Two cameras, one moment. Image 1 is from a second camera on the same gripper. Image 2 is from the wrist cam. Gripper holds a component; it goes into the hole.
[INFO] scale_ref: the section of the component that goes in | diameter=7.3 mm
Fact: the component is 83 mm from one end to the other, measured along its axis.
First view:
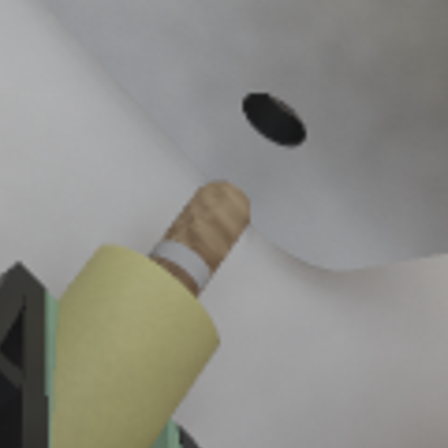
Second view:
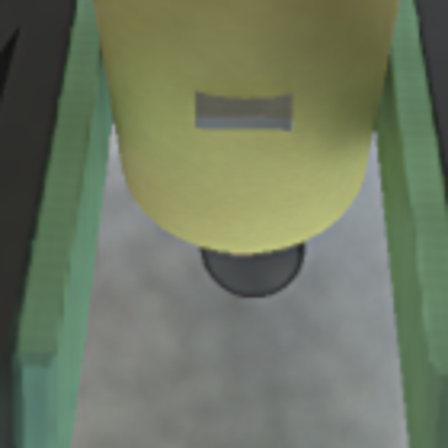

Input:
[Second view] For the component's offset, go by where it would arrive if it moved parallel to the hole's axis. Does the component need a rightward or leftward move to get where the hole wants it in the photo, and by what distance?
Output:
Rightward, 1.0 mm
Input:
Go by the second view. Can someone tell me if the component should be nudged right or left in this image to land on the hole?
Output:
It should be nudged right.
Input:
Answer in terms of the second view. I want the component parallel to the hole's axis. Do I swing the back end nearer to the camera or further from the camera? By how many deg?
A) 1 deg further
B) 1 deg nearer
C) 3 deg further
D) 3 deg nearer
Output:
C
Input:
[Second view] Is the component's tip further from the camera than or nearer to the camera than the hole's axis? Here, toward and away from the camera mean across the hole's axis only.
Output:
Nearer
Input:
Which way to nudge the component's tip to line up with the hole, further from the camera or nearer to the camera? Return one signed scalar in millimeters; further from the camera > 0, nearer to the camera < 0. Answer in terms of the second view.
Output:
1.5
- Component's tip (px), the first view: [230, 197]
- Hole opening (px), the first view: [273, 120]
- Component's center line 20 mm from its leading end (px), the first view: [139, 323]
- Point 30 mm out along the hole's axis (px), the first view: [134, 297]
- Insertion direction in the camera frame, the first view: [0.60, -0.68, 0.43]
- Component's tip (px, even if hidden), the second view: [242, 214]
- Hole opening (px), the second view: [253, 244]
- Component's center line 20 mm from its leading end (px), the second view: [244, 138]
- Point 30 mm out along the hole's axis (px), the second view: [263, 121]
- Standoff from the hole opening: 12.8 mm
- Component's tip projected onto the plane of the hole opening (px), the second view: [239, 260]
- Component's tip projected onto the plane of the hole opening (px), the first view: [286, 124]
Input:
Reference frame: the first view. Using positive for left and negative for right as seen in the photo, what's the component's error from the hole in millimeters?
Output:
-1.6 mm
